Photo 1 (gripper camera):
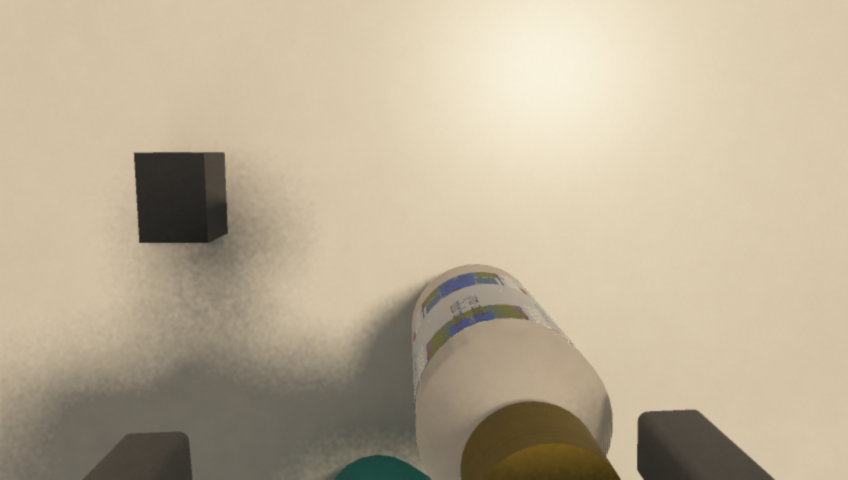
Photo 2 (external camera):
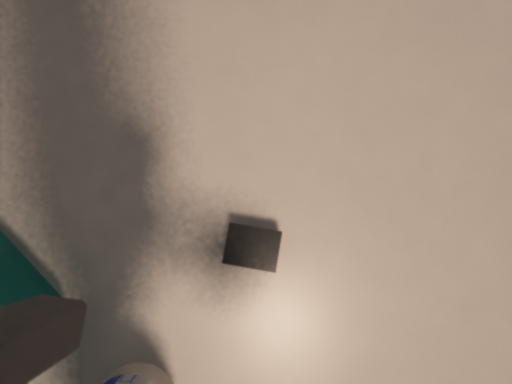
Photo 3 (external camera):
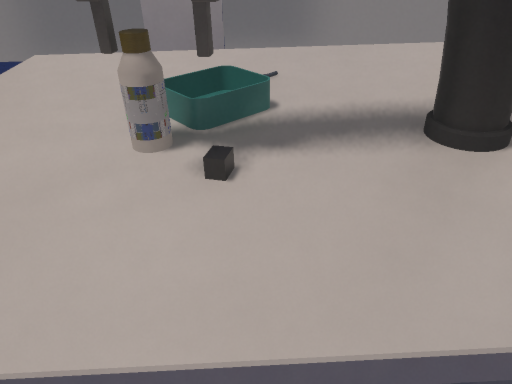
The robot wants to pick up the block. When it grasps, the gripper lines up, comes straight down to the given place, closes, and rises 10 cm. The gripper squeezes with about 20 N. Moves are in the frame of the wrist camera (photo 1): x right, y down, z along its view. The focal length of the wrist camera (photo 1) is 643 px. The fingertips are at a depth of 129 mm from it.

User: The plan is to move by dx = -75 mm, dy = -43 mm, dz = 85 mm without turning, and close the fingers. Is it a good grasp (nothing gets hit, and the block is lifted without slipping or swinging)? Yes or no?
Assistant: Yes

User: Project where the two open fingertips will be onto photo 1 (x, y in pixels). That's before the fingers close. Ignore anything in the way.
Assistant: [60, 244] and [329, 235]

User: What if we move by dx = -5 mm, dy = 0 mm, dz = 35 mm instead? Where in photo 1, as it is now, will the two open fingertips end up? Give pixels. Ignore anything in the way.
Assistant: [223, 415] and [571, 400]

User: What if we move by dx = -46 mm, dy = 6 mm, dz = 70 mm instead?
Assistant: [127, 403] and [415, 391]
